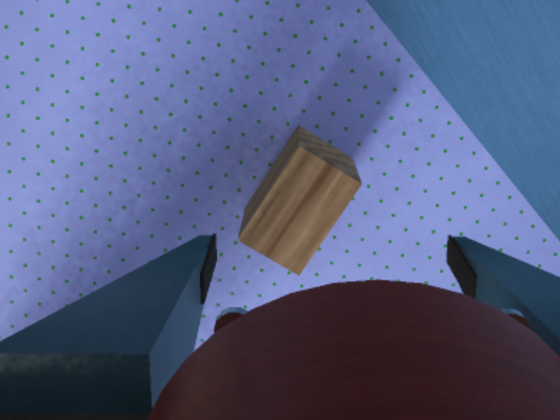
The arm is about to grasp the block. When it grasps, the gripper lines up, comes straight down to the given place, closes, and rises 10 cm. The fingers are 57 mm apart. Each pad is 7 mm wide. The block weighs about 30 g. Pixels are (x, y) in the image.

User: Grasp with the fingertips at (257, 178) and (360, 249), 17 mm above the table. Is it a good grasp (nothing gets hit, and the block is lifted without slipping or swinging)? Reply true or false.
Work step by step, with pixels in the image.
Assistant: Way in: clear.
The fingers overlap it by 18 mm from their tips.
Width at the pads: 30 mm
Once gripped, the pads press on it head-on.
Weight: about 30 g
Center of mass: (298, 196), 4 mm horizontally from the middle of where it's gripped
The pads can hold that.
Answer: true
